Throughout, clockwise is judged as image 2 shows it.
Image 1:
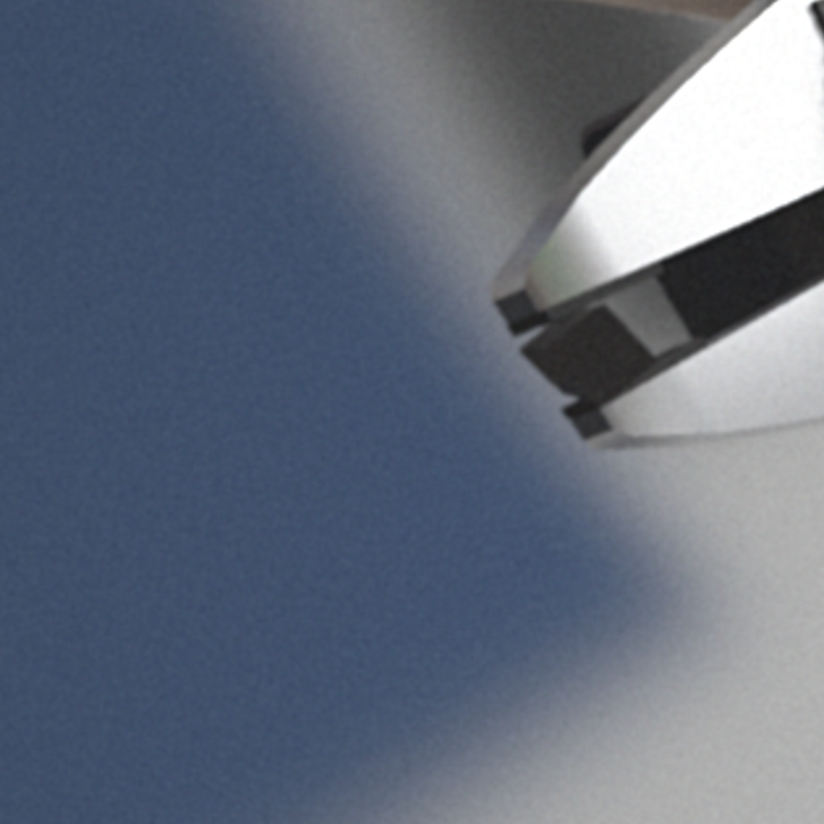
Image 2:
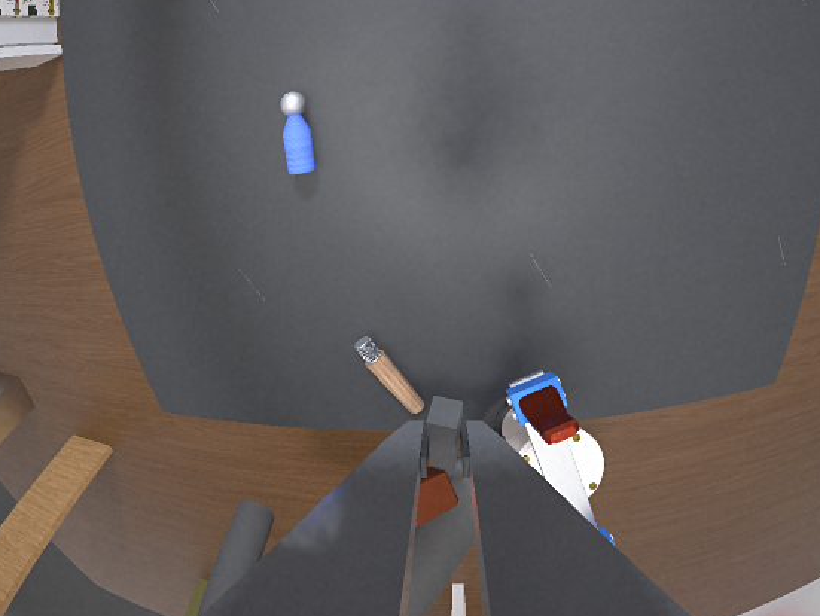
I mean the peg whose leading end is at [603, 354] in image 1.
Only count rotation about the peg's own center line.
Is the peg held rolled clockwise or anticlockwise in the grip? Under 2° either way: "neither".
Clockwise
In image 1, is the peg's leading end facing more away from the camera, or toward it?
Toward
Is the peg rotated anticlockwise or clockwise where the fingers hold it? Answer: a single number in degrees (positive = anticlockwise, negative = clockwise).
-14
